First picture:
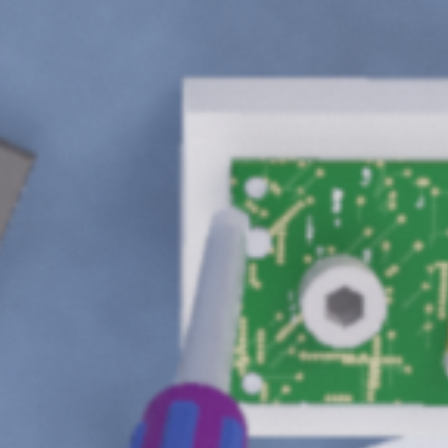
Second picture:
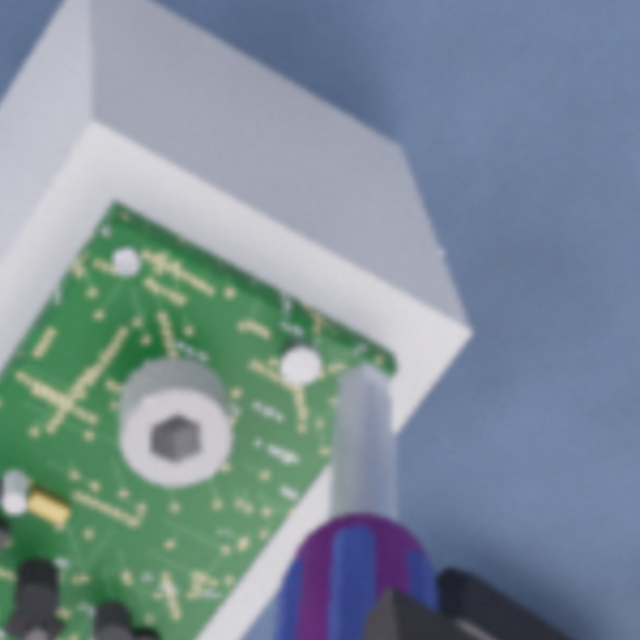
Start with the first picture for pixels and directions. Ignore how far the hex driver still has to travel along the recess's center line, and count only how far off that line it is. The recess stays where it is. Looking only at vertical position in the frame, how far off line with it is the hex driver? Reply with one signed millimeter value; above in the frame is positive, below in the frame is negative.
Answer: +18.6 mm
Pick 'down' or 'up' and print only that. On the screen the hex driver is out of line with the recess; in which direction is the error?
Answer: up
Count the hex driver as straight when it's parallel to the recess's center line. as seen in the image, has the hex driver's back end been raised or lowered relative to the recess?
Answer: it's been lowered.
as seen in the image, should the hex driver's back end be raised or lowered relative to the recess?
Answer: it should be raised.
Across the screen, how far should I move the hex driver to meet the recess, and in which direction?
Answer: 24.8 mm to the right
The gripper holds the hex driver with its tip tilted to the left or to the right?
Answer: The tip is tilted to the right.
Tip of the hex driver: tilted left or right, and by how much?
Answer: Right by 6°
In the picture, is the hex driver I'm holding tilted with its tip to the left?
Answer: No
